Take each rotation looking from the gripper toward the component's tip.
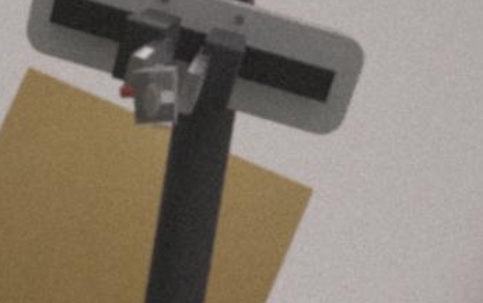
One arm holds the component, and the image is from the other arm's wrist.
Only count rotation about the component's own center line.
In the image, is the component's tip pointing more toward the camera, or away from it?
toward

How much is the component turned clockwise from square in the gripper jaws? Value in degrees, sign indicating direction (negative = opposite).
18

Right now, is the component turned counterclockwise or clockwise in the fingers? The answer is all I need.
clockwise
